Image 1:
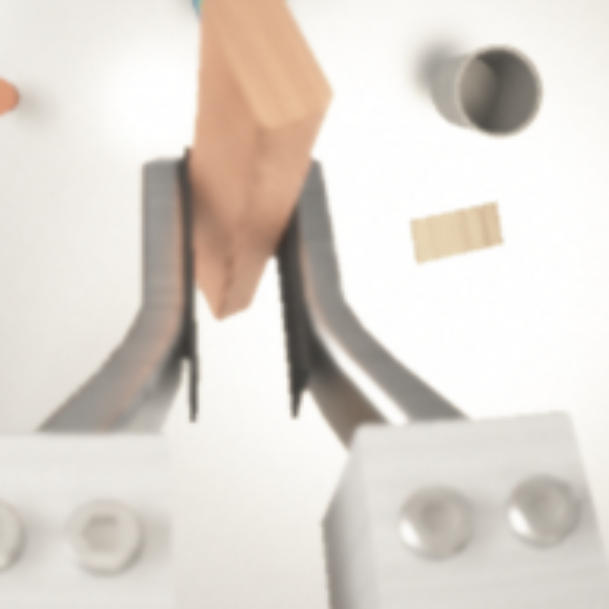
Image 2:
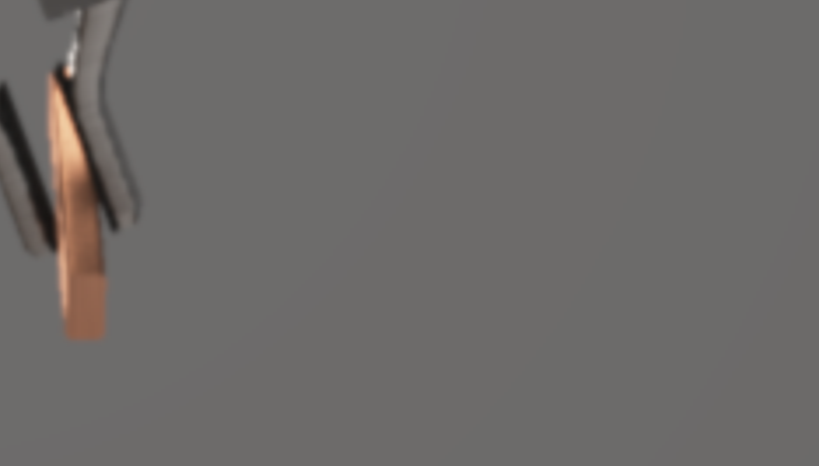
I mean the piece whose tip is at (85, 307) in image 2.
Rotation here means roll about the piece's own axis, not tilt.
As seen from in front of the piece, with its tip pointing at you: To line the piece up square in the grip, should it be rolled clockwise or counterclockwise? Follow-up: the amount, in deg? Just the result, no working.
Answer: counterclockwise, 22°
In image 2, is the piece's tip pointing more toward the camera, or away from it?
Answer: toward
